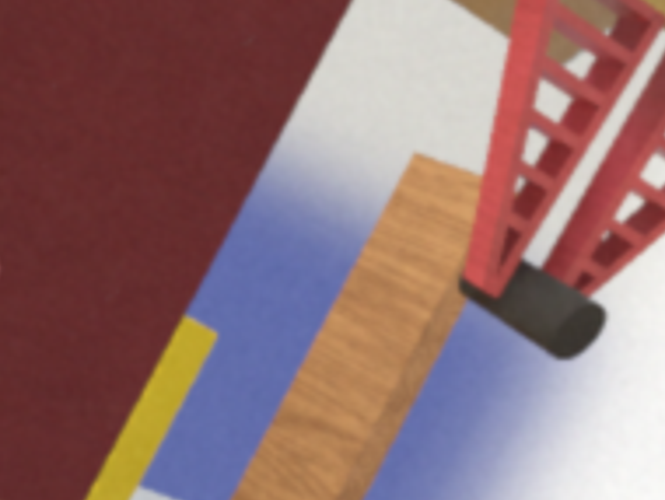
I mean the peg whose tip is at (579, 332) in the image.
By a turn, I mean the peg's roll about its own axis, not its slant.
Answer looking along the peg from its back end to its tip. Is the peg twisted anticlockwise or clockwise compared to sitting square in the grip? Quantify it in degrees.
19° anticlockwise

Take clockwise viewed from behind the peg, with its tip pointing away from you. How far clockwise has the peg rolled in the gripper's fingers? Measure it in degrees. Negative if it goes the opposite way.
-19
